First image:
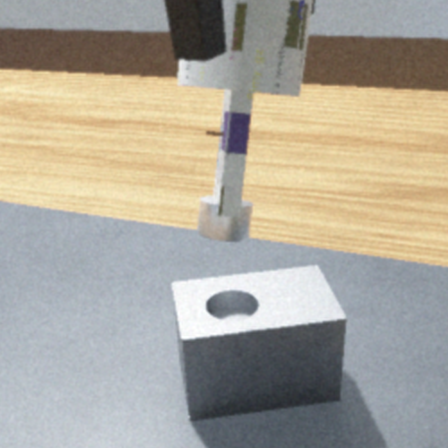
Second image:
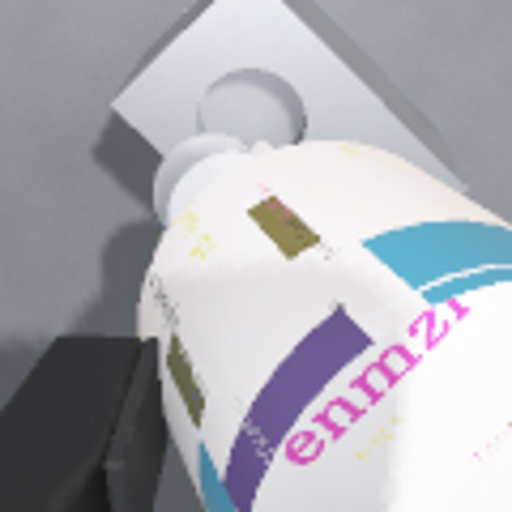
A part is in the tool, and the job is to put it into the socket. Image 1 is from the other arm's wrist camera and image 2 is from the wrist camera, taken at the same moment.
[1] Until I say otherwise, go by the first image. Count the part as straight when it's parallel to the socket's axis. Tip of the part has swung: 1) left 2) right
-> 1

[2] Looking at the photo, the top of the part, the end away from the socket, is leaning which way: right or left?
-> right

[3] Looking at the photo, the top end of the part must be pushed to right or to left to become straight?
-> left

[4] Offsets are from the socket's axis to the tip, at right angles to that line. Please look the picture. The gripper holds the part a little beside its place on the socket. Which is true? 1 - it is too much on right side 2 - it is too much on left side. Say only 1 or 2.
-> 2

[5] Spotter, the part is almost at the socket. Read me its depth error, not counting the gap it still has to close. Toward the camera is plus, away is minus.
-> +4.6 mm

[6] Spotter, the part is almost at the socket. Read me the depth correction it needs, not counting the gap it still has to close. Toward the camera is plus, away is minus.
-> -4.6 mm

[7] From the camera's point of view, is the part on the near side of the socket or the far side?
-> The near side.

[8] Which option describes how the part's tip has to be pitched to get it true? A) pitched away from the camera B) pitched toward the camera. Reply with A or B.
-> A

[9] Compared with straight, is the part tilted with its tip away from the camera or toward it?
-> It's tilted with its tip toward the camera.
